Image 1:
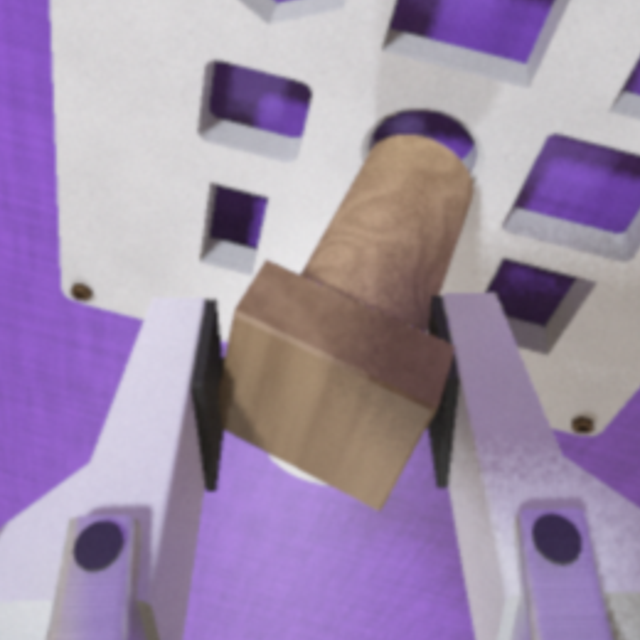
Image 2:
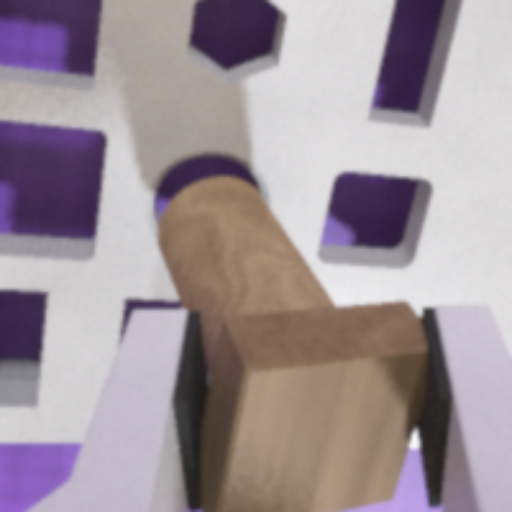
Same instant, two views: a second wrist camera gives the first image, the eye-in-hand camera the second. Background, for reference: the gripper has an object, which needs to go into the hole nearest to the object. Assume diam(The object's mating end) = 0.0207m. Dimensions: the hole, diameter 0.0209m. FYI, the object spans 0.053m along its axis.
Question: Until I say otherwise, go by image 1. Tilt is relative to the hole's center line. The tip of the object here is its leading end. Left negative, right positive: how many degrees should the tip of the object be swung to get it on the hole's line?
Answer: -12°
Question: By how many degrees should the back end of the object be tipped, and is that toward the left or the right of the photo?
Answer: 12°, toward the right.
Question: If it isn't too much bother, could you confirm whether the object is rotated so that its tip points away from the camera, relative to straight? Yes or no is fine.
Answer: Yes
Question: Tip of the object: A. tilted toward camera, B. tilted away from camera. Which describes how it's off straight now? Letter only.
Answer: B
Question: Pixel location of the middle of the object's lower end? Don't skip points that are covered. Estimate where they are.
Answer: x=419, y=176
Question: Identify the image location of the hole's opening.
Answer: x=421, y=157
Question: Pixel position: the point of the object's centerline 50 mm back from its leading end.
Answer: x=320, y=396
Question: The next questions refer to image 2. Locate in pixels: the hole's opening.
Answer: x=208, y=207
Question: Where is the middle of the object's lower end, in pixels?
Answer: x=210, y=222
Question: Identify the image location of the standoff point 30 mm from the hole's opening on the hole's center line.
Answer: x=220, y=300
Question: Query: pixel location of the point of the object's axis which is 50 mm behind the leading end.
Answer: x=318, y=422
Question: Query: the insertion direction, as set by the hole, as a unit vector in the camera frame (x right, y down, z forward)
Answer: [-0.18, -0.35, 0.92]
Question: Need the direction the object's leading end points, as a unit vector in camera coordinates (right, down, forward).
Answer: [-0.38, -0.38, 0.84]
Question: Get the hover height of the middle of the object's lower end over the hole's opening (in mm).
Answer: 5.5 mm
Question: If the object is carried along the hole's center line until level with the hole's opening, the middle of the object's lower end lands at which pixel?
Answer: x=208, y=207
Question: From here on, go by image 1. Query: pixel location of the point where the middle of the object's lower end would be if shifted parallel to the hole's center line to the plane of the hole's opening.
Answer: x=421, y=157
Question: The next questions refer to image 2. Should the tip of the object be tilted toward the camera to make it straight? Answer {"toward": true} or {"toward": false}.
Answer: {"toward": false}
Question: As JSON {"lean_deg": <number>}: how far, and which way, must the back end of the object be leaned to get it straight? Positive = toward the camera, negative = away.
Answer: {"lean_deg": 5}
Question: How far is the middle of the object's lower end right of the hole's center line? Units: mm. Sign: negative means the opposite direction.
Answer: 0.0
